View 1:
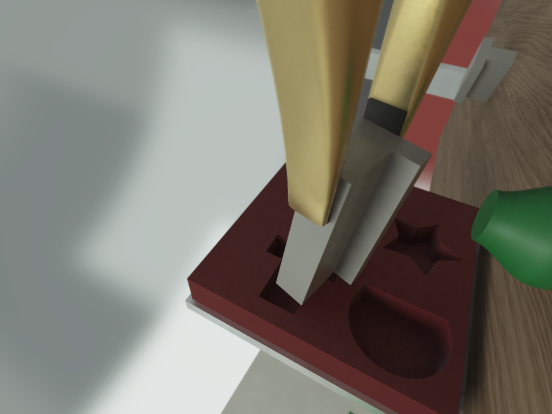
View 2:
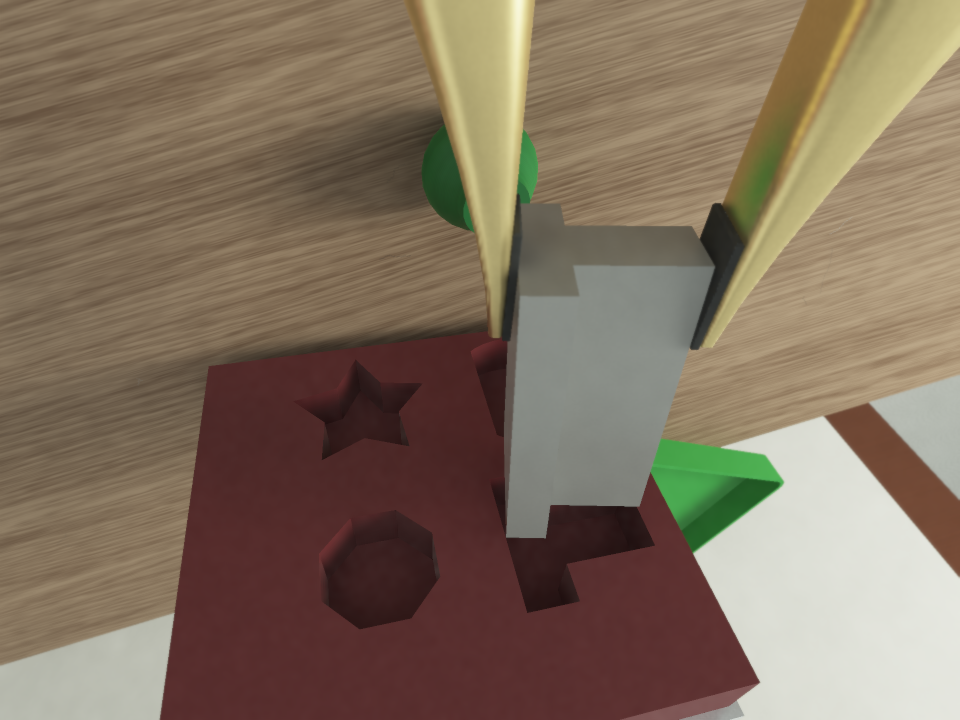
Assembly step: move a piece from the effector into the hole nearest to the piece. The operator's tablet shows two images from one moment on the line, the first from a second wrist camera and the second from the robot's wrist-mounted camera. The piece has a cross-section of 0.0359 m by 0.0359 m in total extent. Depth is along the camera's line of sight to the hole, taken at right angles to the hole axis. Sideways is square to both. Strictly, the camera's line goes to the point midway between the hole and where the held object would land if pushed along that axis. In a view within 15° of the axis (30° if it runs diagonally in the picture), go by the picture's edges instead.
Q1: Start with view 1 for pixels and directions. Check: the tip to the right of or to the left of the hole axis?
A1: Right
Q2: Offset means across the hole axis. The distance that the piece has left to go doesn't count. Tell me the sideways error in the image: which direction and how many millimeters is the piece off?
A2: Right, 8.6 mm
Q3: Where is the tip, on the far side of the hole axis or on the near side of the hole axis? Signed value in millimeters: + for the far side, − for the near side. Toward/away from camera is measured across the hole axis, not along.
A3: -2.2
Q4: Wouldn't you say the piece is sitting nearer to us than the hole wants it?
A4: Yes
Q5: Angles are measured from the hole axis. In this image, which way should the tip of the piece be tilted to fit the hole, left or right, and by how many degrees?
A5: Right, 5 degrees
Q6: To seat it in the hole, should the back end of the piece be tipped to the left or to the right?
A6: left
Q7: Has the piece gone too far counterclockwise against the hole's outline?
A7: No
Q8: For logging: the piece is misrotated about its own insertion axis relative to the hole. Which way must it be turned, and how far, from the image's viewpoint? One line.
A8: counterclockwise 14 degrees
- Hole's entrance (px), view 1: (293, 274)
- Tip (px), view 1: (311, 271)
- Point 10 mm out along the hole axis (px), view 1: (295, 263)
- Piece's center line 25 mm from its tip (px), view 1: (324, 240)
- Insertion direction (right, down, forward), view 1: [-0.04, 0.70, 0.71]
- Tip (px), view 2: (569, 481)
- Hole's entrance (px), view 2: (574, 526)
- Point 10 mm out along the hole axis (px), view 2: (581, 508)
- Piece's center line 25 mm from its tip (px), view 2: (579, 419)
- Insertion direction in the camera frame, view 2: [-0.04, 0.70, 0.71]
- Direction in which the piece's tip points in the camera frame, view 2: [0.01, 0.76, 0.65]
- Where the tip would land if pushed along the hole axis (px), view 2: (563, 499)
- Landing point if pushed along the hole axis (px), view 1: (309, 281)
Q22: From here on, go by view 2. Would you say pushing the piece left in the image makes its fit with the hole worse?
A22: Yes
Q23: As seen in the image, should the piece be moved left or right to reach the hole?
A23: Right
